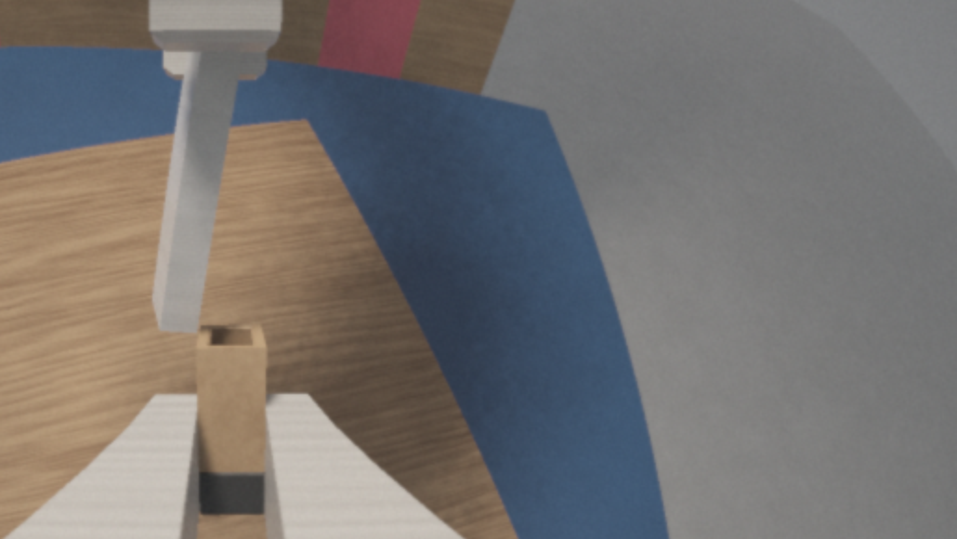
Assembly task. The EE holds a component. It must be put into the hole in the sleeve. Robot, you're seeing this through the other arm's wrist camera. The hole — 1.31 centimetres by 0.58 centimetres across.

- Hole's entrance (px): [231, 335]
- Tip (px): [173, 315]
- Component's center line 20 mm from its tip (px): [192, 183]
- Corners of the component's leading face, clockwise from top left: [152, 299], [185, 301], [196, 333], [159, 330]
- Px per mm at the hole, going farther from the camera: 1.4
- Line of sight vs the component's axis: 69°
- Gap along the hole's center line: 1.8 mm
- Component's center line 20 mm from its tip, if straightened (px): [171, 180]
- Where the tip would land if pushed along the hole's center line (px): [173, 327]

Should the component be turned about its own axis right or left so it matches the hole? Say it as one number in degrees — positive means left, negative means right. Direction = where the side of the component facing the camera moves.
12

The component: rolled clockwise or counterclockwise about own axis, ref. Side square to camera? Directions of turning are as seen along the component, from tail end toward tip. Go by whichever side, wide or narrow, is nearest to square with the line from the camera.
Counterclockwise

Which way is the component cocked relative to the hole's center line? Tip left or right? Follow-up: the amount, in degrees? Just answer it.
9° left

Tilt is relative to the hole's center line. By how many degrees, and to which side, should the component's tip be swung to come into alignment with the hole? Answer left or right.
9 degrees, right

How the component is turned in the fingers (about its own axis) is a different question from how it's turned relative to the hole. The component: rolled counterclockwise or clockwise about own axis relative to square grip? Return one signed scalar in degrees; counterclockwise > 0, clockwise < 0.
12

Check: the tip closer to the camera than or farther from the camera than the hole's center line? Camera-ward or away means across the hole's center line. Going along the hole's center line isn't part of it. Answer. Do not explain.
Farther

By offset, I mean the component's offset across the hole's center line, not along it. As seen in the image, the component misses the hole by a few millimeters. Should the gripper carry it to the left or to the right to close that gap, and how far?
To the right, 8.3 mm

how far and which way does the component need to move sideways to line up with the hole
8.3 mm right

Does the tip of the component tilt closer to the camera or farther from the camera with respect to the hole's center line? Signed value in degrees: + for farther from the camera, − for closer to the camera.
12

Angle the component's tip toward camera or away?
toward
